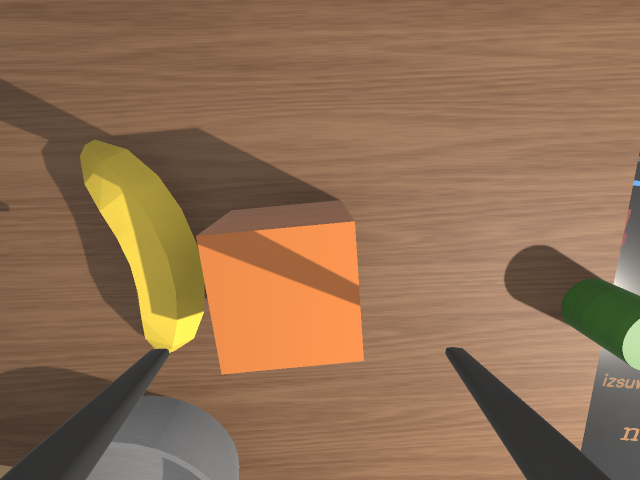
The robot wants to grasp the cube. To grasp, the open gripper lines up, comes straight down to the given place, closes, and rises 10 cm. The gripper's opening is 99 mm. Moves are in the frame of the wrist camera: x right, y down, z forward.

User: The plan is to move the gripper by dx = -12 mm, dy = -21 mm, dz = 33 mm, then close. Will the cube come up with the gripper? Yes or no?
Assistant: Yes
